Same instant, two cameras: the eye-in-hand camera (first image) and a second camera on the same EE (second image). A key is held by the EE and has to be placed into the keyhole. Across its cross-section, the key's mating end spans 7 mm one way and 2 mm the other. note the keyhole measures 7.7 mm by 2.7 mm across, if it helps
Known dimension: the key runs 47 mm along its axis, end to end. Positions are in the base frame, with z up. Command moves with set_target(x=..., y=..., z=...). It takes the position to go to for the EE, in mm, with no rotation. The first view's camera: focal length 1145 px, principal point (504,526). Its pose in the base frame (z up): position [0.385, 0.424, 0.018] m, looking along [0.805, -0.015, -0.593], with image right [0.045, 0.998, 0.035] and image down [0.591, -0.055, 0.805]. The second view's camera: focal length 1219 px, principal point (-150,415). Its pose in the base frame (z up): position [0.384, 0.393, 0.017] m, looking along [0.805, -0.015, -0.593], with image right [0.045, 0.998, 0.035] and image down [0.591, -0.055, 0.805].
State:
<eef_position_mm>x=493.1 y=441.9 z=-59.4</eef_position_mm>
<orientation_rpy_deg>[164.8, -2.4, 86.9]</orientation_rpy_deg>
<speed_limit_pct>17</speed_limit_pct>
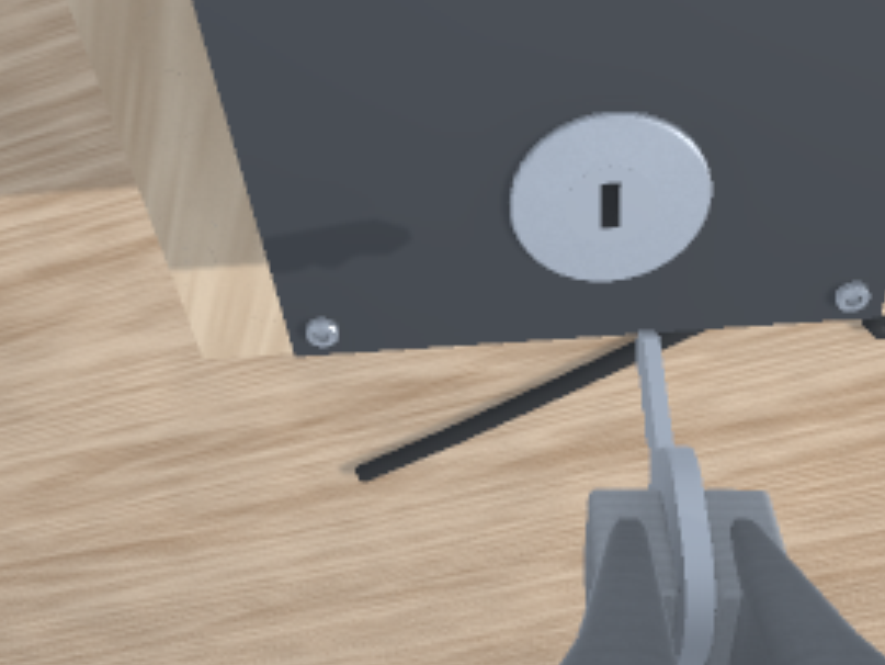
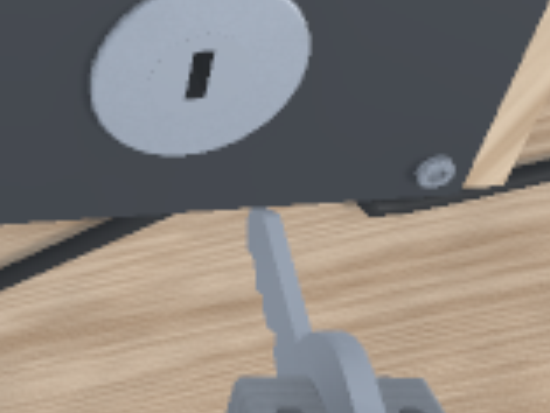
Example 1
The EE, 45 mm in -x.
set_target(x=448.1, y=441.9, z=-59.4)

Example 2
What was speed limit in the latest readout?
17%

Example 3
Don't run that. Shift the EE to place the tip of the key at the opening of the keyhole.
set_target(x=491.3, y=439.5, z=-83.5)
